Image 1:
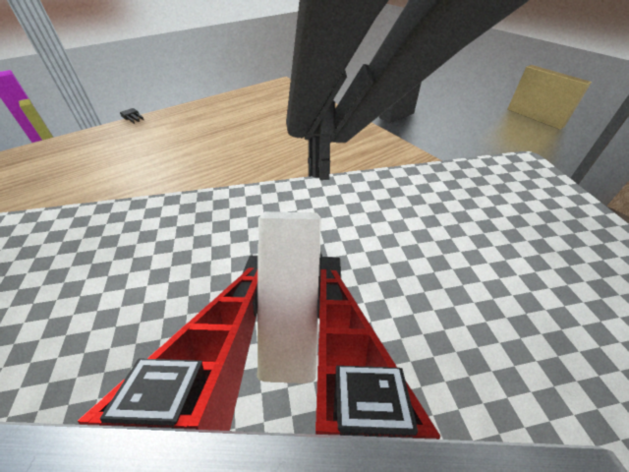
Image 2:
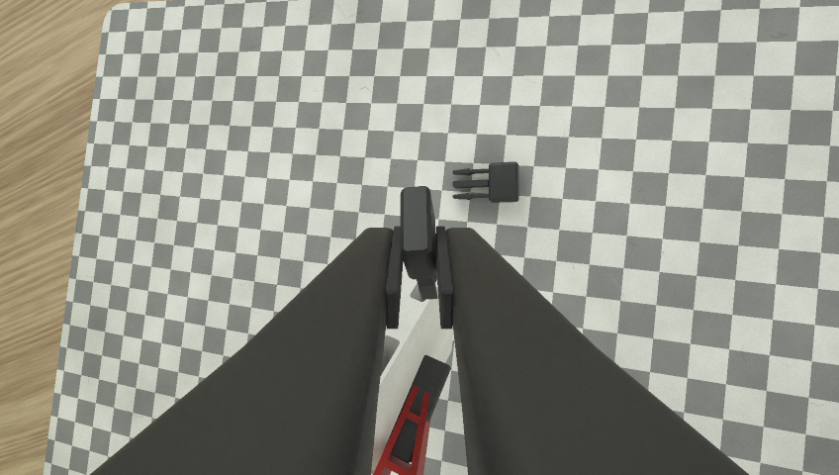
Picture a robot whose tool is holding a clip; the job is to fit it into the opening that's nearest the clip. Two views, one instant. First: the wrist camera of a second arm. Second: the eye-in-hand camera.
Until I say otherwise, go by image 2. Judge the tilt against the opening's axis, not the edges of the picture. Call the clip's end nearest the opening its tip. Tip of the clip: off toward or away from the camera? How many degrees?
Away, 13°
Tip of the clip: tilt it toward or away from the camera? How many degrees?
Toward, 13°
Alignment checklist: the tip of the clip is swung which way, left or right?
right
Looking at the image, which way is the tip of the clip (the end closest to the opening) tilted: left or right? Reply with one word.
right
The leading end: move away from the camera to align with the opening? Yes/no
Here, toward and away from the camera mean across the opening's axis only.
Yes
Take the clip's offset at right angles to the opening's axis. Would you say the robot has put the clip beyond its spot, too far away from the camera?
No
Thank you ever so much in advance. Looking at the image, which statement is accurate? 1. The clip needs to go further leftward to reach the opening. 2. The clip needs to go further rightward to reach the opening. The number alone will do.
1
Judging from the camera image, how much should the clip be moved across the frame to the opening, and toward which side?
0.6 mm toward the left
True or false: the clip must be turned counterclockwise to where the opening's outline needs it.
False
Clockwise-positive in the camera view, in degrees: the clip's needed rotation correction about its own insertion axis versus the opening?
26°
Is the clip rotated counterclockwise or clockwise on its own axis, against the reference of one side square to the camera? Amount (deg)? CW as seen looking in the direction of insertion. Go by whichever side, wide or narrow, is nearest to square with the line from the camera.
Clockwise, 11 degrees
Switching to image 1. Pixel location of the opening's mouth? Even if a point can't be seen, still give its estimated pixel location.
(308, 212)
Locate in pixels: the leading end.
(318, 178)
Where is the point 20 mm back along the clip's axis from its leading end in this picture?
(318, 134)
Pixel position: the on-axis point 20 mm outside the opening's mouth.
(308, 173)
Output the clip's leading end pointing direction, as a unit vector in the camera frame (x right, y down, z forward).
[0.00, 0.95, 0.31]
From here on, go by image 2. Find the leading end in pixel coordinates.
(429, 277)
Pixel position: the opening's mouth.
(427, 281)
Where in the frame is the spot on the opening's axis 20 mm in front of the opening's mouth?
(428, 242)
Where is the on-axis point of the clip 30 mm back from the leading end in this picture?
(417, 226)
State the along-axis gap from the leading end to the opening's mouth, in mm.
16.6 mm
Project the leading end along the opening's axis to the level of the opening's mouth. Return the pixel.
(428, 308)
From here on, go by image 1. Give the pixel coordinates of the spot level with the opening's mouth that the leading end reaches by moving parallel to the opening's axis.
(317, 212)
